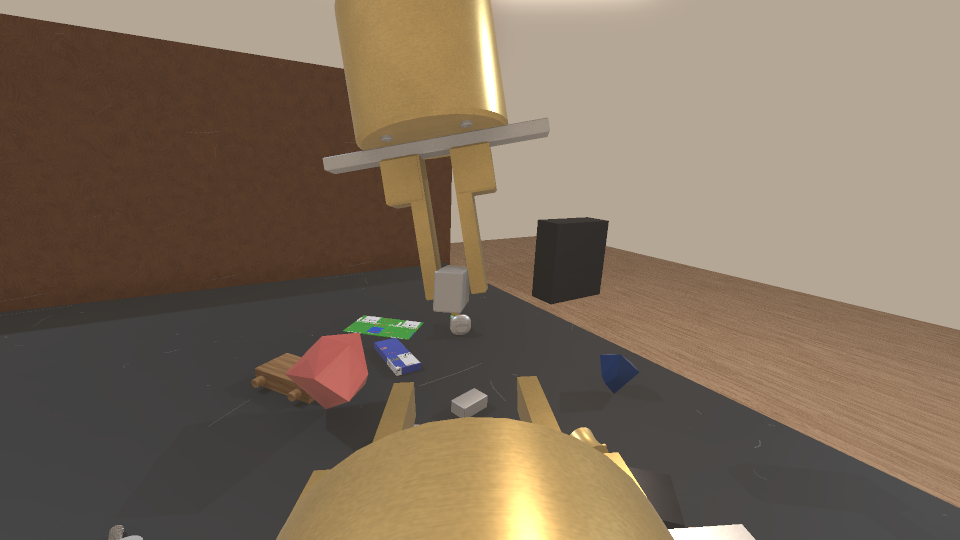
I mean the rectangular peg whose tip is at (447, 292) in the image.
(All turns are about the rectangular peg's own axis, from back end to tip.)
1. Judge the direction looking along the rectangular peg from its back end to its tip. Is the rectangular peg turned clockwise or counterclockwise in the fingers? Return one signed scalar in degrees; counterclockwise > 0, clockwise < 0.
12
